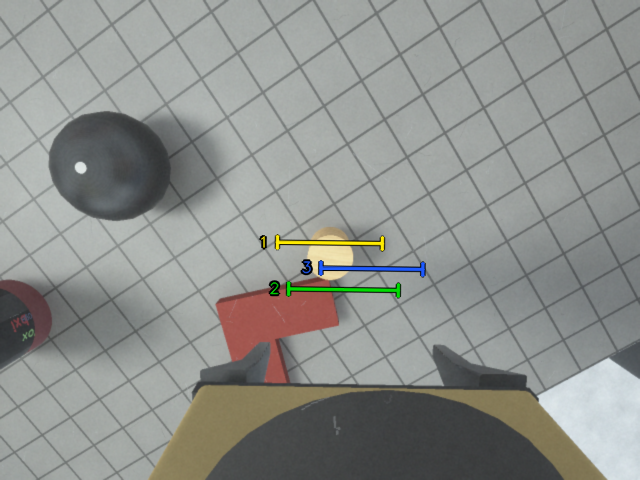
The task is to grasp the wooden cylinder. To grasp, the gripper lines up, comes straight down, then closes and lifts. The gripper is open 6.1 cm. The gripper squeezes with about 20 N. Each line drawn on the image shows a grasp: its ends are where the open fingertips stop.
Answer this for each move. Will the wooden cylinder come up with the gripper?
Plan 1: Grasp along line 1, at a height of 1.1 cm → Yes.
